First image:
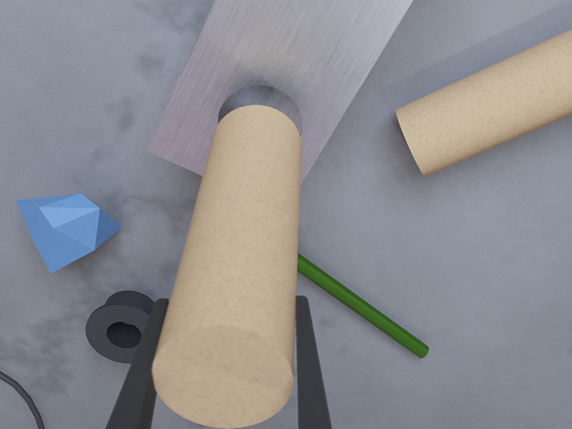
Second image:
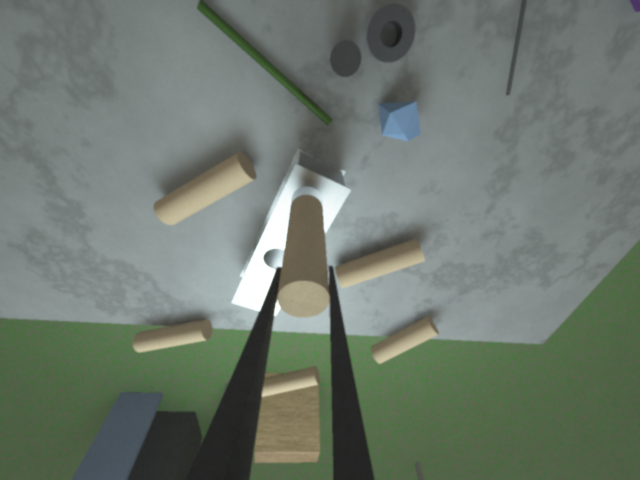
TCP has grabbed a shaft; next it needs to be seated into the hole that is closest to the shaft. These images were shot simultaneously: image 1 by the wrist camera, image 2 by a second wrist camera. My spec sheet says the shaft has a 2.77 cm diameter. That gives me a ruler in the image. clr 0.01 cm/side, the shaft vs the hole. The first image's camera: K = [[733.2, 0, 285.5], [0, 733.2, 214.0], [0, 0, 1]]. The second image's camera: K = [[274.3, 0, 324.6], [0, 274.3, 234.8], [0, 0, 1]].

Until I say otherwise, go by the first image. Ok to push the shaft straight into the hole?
Yes. It's lined up and straight, so guide it straight in.
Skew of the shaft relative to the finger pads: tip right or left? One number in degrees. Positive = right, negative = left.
2.1
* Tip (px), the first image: (257, 146)
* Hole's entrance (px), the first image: (259, 124)
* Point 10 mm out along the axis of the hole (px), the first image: (257, 138)
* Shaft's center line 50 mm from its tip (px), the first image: (243, 236)
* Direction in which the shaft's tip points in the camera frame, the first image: [0.03, -0.54, 0.84]
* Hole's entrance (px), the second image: (306, 201)
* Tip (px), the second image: (306, 209)
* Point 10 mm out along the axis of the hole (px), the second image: (306, 206)
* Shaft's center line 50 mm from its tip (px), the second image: (305, 244)
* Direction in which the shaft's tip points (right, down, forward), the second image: [-0.04, -0.56, 0.83]
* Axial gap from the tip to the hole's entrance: 1.52 cm
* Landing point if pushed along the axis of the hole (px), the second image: (306, 201)
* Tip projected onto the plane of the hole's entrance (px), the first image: (260, 124)
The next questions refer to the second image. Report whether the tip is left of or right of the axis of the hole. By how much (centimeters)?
Left, 0.01 cm
